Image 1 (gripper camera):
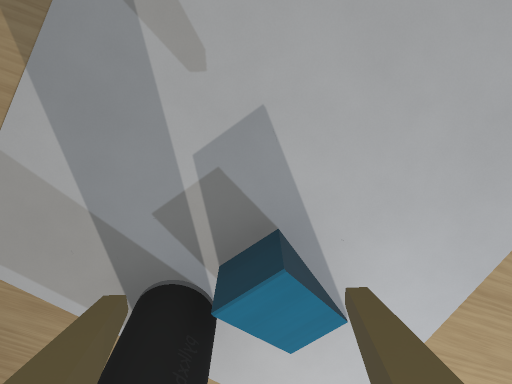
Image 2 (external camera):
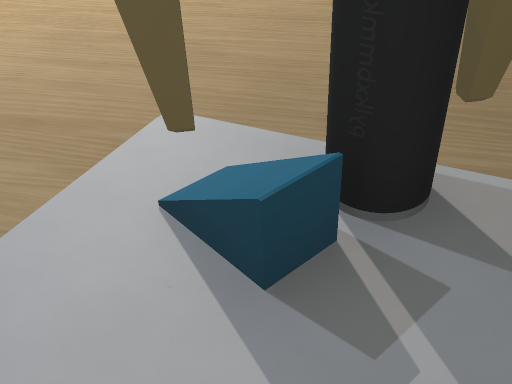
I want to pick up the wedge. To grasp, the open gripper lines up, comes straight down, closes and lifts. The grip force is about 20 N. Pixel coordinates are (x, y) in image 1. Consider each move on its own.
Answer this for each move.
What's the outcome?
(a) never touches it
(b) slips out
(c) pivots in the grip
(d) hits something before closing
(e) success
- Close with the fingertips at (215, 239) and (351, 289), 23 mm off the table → b
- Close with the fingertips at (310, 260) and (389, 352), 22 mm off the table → a
